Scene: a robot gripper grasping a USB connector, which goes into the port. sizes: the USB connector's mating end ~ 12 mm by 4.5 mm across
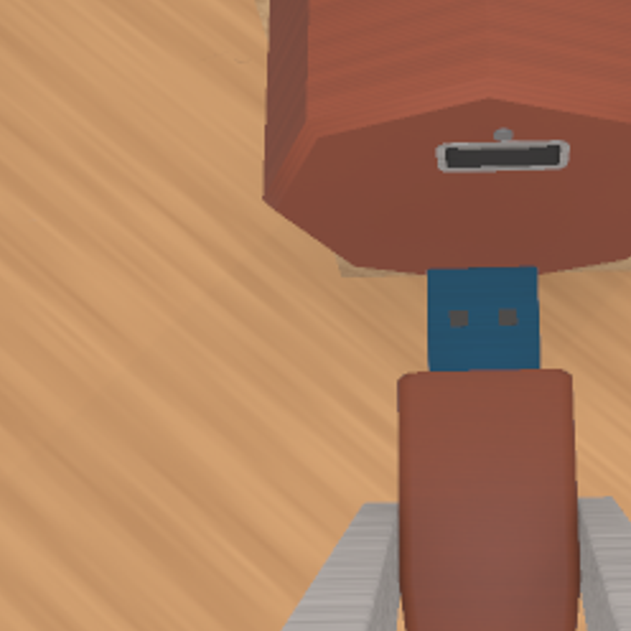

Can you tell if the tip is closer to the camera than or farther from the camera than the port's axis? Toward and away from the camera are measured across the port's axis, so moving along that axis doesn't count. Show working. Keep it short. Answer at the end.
Tip at [482, 272], port at [502, 156]
Gap along the axis ≈ 11.3 mm
Pushed straight in, it lands at [479, 179]
Its miss has a component of 22.7 px farther from the camera
Scale that way ≈ 4.07 px/mm
Offset = 22.7 / 4.07 = 5.6 mm
Answer: farther
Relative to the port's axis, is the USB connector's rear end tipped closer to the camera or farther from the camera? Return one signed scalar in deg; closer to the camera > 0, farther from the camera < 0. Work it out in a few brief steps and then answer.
If it were straight, the USB connector would be seen about 68° from end-on
It's seen about 73° from end-on
Its rear end leans 73 - 68 = 5° farther from the camera, so its tip points closer to the camera
Answer: -5
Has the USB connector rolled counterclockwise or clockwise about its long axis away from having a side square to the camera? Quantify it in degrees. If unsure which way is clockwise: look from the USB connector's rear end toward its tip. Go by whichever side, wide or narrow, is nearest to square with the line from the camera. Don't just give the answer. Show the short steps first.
Across its tip, its midline runs from [427, 274] to [536, 271]
Square to the camera, that would run from [427, 274] to [536, 271]
So it's rolled about 0°
Answer: 0°
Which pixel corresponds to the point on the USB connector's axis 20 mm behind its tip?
[486, 453]
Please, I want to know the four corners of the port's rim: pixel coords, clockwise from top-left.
[444, 147], [561, 144], [559, 165], [446, 168]
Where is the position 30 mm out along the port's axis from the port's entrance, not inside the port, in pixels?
[511, 424]
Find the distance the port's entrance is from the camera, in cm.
13.8 cm
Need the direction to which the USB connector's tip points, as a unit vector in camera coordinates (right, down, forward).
[-0.02, -0.97, 0.25]
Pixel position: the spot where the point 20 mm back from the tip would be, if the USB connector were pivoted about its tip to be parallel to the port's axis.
[486, 450]
